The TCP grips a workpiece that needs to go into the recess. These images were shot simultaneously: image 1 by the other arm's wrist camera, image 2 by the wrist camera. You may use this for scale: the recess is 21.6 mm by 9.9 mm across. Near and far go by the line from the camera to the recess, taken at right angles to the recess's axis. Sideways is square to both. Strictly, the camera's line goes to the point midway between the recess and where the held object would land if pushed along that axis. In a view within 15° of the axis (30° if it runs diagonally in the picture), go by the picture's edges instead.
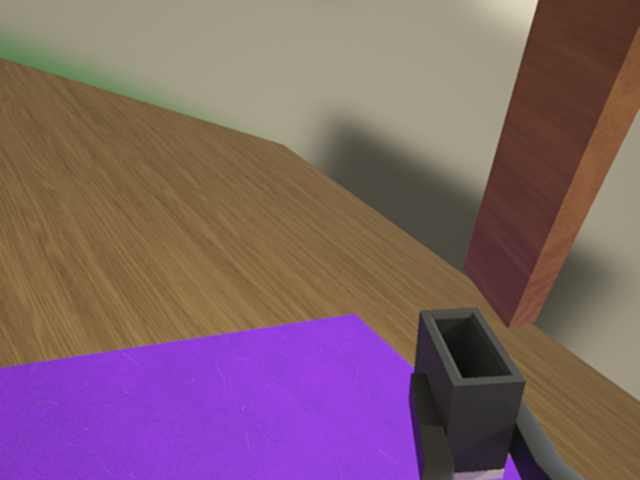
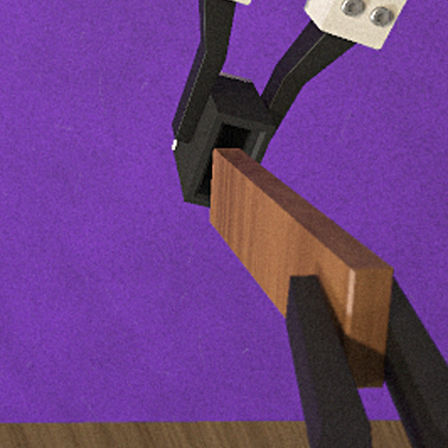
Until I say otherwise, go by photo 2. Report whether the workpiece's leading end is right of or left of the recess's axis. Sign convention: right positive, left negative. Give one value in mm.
-2.7
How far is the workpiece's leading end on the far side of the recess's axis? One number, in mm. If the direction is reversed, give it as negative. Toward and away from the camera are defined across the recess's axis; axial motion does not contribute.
-3.6
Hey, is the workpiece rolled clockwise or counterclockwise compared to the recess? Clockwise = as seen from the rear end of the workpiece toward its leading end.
counterclockwise
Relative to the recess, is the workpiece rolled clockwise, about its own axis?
no
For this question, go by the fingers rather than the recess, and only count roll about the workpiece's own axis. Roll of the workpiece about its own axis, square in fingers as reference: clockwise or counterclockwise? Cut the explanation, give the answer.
clockwise
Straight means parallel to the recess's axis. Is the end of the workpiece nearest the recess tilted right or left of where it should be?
left
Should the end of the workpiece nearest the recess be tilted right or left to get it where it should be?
right
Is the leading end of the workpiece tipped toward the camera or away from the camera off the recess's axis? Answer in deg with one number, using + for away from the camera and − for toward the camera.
12.4
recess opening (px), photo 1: [467, 341]
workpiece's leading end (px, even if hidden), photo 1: [496, 295]
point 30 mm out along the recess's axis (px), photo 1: [485, 229]
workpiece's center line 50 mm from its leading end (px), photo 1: [578, 75]
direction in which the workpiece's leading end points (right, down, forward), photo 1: [0.02, 0.74, 0.67]
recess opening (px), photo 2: [229, 165]
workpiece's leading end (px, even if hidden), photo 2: [224, 184]
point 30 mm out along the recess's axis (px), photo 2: [251, 230]
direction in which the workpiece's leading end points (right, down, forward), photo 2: [-0.09, -0.13, 0.99]
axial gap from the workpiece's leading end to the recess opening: 14.0 mm
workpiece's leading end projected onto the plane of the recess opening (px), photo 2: [215, 156]
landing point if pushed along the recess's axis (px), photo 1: [486, 344]
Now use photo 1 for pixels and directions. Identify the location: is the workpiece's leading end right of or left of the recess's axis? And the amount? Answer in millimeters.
right, 4.5 mm
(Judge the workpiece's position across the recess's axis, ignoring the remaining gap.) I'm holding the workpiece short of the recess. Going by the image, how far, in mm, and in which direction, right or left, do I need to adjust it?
4.5 mm, left
